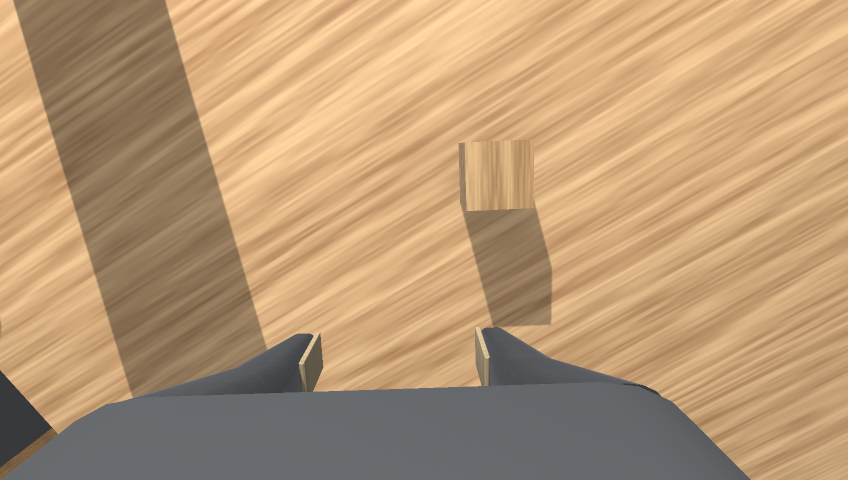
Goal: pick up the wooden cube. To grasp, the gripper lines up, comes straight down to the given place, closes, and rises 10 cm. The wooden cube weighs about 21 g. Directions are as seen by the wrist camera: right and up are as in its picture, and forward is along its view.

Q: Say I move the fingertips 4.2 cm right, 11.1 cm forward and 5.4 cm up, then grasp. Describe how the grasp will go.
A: It's held firmly, and lifts cleanly.

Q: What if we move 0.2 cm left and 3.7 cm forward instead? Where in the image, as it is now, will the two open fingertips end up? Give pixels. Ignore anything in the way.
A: (342, 322) and (458, 319)

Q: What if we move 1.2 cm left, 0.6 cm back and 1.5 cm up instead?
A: (268, 295) and (429, 290)

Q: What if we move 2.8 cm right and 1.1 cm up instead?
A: (426, 310) and (578, 305)

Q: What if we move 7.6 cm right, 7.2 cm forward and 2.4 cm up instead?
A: (535, 252) and (629, 249)

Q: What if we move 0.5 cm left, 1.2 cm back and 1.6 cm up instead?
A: (288, 294) and (458, 289)

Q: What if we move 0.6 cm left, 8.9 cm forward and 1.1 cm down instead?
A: (353, 324) and (439, 321)

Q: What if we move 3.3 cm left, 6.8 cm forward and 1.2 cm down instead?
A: (282, 337) and (378, 333)

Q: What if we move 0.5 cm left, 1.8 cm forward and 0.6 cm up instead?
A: (321, 317) and (453, 312)
